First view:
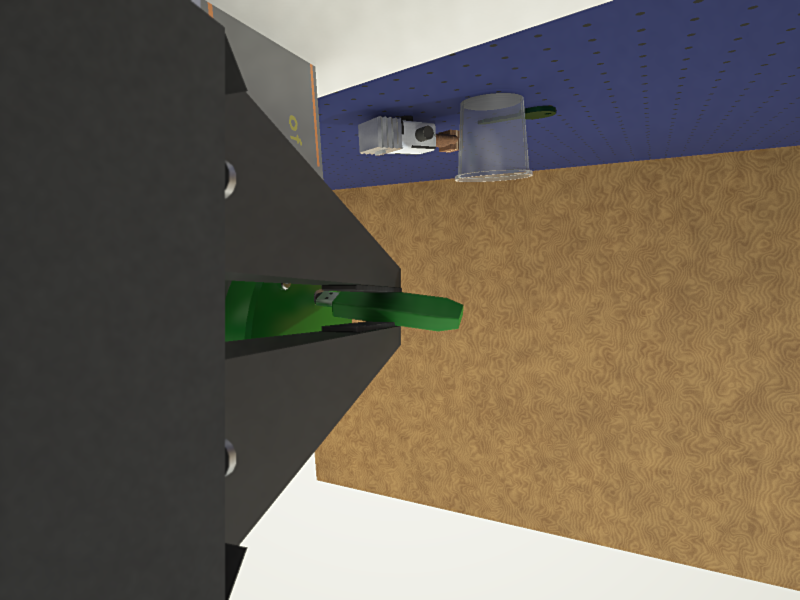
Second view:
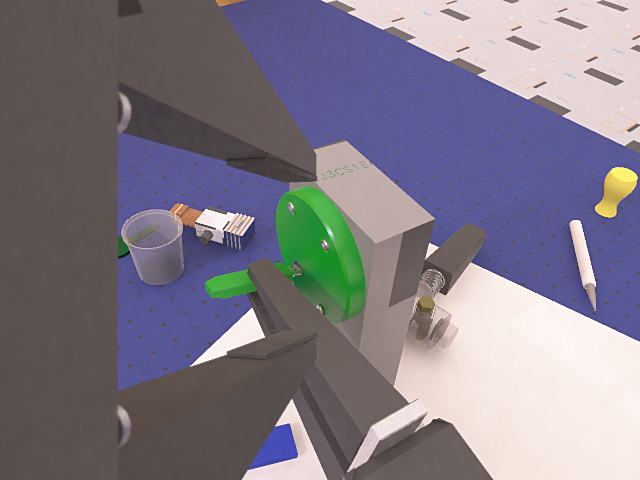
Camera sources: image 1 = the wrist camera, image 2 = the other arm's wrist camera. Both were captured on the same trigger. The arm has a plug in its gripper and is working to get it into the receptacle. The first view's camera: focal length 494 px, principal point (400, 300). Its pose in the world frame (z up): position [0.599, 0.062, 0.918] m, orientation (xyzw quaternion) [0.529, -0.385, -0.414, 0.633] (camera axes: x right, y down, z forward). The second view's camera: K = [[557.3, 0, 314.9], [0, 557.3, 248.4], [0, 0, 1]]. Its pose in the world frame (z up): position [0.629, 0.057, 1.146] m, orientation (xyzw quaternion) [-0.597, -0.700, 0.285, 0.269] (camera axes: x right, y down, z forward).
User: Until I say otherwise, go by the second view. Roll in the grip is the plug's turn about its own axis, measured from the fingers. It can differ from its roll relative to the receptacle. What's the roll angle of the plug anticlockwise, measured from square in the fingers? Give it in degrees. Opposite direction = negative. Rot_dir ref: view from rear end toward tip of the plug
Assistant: +26

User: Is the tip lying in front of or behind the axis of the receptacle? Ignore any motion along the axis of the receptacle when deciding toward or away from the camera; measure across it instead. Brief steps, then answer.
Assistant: The second view: tip at (299, 269), receptacle at (298, 266)
The first view: tip at (320, 297), receptacle at (321, 296)
Let g be the gap along the axis, d the offset away from the second view's camera, and s the offset downward in the second view
s ≈ 1.4 mm
In the second view it looks -0.1 mm out along the axis: 0.93 g + 0.36 d = -0.1
In the first view it looks 0.4 mm across the axis (down is positive): -0.86 d - 0.52 s = 0.4
Solving: g = 0.4 mm, d = -1.3 mm
Answer: in front

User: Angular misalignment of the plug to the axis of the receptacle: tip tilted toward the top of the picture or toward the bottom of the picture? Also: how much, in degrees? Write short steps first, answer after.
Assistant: Tip at (299, 269)
30 mm back along its center line: (244, 281)
If it were straight, that would be at (246, 290)
The difference has a component of 9.2 px toward the top of the picture
At about 2.05 px/mm, that's 9.2 / 2.05 = 4.5 mm
Its rear end leans asin(4.5 / 30) = 9° that way, so its tip points toward the bottom of the picture
Answer: down, 9°

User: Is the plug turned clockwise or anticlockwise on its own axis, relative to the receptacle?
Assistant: anticlockwise

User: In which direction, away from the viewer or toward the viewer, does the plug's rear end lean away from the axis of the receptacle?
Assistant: toward

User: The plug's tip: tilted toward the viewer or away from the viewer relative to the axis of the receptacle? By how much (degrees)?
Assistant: away, 3°

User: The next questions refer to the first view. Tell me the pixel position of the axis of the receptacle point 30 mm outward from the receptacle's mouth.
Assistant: (404, 296)

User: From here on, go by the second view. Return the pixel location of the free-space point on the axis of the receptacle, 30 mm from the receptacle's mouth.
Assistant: (245, 288)

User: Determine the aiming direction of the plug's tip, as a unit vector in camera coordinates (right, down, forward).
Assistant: [0.88, -0.19, 0.44]

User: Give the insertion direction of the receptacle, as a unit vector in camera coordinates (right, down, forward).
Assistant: [0.85, -0.34, 0.40]

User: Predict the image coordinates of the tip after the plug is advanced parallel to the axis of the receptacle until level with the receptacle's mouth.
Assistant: (300, 268)

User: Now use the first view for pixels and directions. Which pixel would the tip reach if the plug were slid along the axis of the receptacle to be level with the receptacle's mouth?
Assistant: (319, 297)

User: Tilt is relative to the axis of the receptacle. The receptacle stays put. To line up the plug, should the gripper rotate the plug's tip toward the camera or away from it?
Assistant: Rotate the tip 6° away from the camera.
